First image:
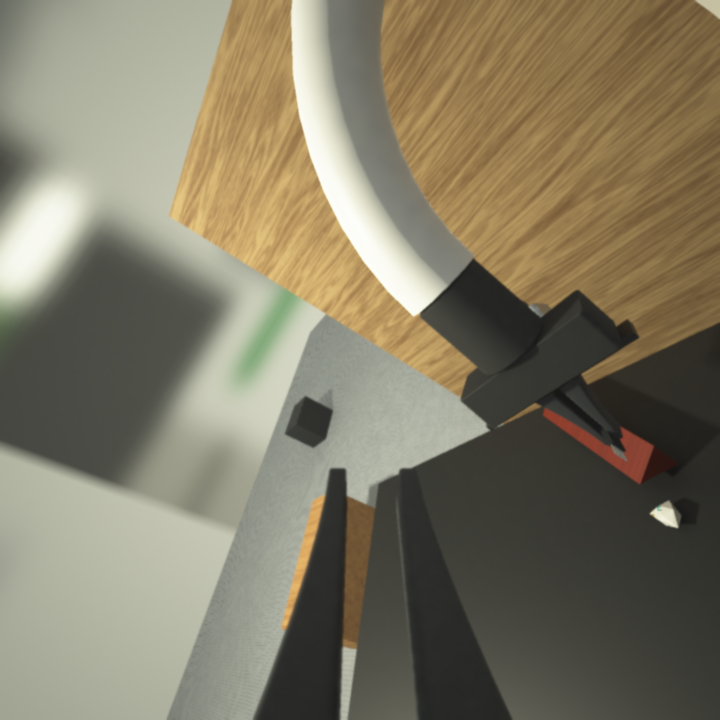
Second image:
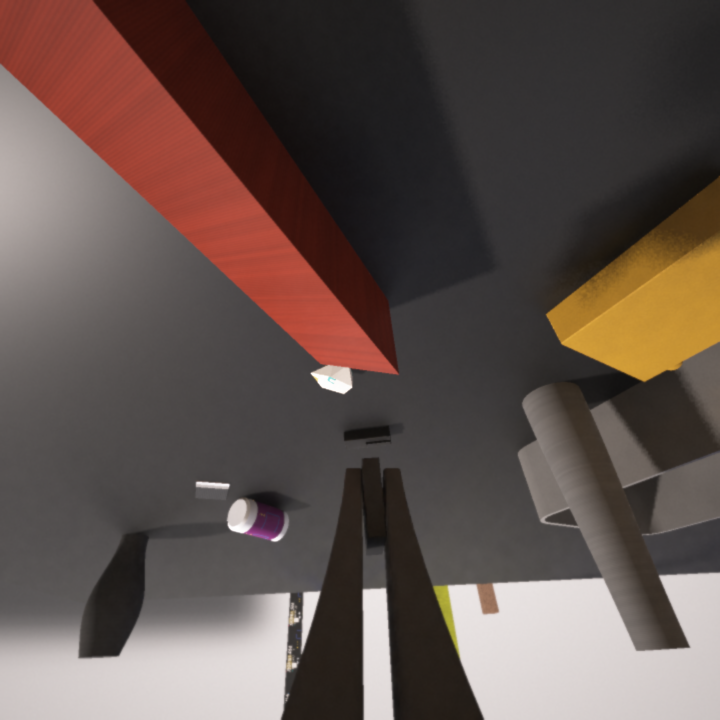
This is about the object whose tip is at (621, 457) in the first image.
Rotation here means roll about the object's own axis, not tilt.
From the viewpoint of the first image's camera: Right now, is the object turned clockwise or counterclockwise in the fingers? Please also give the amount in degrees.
Clockwise, 4°
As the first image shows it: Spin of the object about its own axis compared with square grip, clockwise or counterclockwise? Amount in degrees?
Clockwise, 4°
